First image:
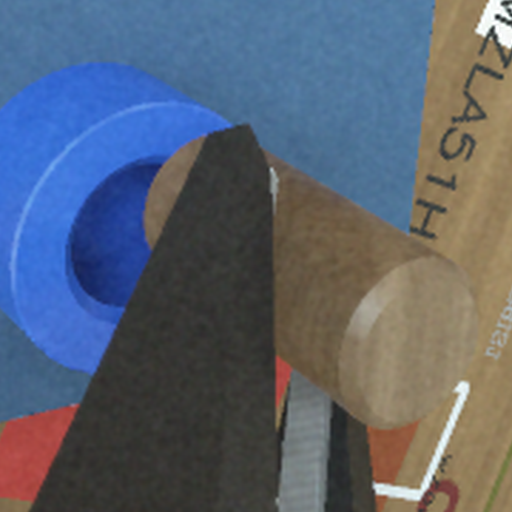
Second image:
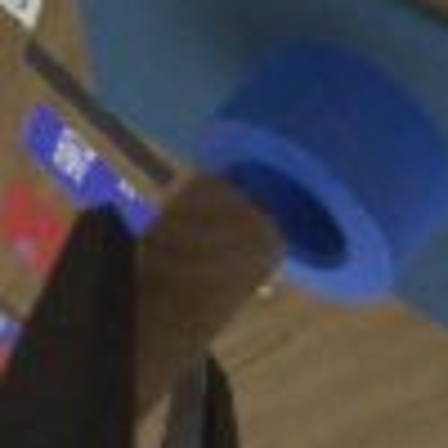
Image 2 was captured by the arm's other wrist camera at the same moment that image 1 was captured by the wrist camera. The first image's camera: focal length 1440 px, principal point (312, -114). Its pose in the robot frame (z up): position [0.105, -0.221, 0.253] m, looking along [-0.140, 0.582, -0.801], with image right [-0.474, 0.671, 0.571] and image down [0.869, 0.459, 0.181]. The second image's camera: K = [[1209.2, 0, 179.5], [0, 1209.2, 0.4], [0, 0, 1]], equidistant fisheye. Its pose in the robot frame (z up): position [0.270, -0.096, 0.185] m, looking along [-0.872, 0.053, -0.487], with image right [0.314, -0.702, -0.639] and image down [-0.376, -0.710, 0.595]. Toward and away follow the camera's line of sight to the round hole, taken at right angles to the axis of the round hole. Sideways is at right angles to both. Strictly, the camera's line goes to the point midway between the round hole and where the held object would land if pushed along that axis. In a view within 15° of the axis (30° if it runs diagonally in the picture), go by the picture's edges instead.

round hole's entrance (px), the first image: (145, 240)
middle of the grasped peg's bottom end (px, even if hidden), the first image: (203, 199)
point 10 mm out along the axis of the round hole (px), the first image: (189, 274)
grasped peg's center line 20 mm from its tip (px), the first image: (298, 265)
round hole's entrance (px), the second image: (286, 216)
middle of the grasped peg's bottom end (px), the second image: (241, 214)
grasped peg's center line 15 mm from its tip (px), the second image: (172, 291)
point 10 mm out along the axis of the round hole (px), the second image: (239, 268)
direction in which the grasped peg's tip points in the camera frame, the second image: [0.63, -0.60, 0.48]
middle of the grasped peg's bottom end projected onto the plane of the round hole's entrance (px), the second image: (247, 208)
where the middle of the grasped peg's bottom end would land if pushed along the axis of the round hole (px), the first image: (198, 196)
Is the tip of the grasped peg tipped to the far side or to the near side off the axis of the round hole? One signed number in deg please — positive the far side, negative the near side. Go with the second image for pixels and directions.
0
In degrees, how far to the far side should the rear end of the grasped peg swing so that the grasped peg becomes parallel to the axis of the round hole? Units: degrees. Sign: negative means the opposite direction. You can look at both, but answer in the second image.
0
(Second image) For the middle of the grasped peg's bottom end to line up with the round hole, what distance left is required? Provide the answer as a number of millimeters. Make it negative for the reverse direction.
-4.6
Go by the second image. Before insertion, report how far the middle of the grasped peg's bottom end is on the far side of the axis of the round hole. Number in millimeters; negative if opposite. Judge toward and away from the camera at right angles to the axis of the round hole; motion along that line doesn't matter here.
+6.5
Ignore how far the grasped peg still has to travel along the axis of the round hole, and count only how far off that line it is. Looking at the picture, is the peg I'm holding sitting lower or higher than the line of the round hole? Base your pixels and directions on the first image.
higher
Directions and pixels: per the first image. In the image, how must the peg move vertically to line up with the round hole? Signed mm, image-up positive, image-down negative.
-7.6 mm
